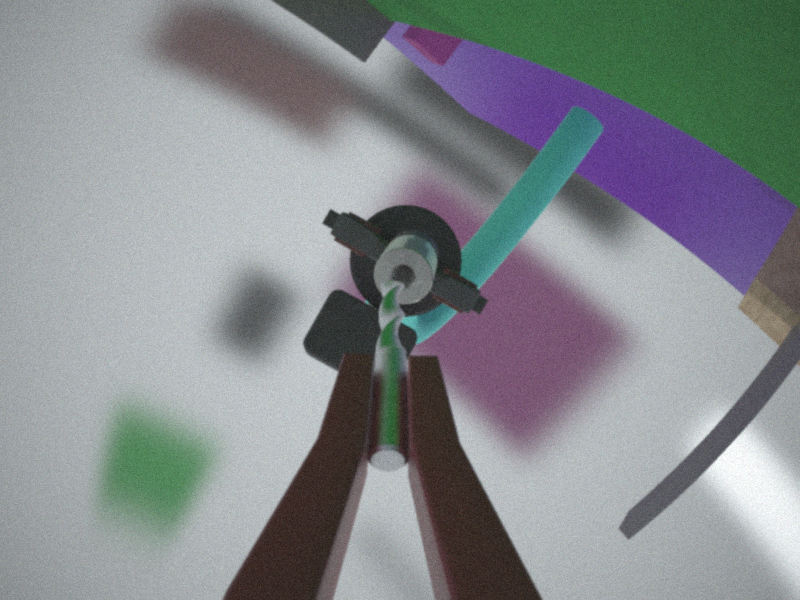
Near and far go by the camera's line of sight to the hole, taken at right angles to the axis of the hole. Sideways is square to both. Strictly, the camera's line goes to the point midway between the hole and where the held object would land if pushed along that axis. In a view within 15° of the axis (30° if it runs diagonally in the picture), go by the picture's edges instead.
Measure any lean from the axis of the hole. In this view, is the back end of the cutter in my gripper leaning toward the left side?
No
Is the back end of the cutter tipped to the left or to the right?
right
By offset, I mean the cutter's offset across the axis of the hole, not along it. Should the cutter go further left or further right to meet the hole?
right
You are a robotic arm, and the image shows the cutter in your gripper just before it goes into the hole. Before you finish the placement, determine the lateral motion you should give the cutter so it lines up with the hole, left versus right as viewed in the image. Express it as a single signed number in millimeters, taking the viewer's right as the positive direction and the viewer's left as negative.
+1.9 mm
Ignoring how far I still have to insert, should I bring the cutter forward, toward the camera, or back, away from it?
I should bring it back.
